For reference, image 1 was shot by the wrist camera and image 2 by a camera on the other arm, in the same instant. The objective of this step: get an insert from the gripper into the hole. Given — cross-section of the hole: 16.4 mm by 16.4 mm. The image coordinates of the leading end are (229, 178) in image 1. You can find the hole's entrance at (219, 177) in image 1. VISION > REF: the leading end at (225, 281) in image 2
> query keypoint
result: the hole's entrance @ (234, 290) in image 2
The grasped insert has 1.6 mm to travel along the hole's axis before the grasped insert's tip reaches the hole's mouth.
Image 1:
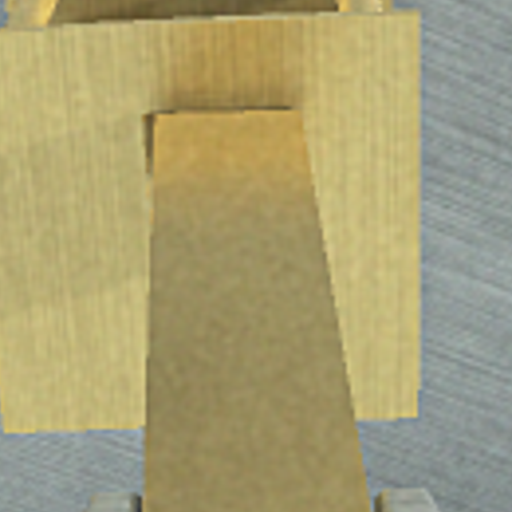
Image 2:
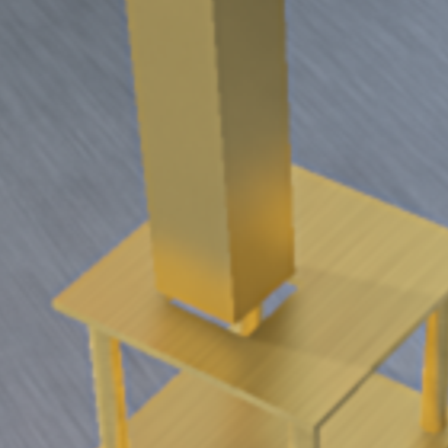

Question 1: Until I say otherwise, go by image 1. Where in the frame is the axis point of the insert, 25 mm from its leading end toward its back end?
(235, 278)

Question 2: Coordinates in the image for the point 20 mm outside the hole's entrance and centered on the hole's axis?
(216, 254)

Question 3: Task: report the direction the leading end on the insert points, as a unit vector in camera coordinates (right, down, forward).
[-0.05, -0.54, 0.84]

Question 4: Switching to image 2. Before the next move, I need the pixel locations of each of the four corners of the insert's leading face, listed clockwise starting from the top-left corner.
(156, 290), (217, 239), (295, 273), (234, 326)

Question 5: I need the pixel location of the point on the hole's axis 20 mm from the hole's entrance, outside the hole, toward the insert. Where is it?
(230, 190)

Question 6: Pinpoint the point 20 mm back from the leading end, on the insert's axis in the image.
(218, 179)

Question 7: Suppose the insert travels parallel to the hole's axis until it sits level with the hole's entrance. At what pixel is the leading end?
(226, 289)

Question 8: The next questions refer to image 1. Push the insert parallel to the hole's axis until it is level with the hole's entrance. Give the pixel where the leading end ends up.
(229, 172)

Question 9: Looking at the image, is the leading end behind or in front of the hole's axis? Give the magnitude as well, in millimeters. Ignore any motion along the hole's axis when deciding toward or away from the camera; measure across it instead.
0.6 mm in front

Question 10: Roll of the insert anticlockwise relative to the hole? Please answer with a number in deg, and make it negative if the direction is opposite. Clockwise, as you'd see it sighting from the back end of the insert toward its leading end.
-2

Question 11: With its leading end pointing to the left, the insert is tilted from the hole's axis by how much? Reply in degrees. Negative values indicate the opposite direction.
2

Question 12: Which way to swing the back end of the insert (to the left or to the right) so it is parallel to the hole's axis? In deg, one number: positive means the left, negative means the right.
2
